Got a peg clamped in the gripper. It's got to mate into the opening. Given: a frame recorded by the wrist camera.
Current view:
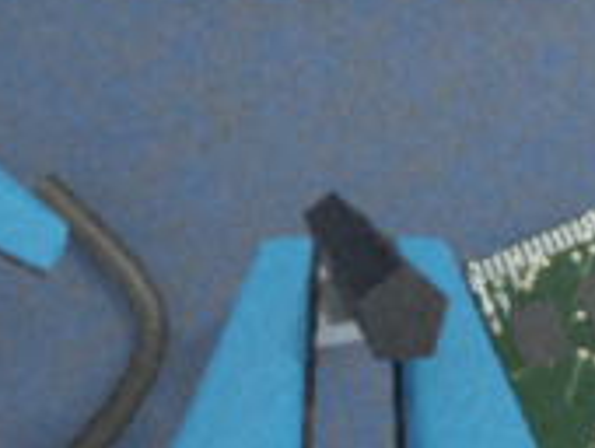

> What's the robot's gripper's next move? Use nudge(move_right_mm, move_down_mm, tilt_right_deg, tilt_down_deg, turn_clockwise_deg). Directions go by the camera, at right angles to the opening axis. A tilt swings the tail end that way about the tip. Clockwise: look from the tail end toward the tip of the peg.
nudge(1.5, 10.7, -8, -6, -10)
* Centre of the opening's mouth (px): (342, 296)
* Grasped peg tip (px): (332, 222)
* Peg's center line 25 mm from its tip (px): (355, 253)
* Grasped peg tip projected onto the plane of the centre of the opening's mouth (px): (333, 220)
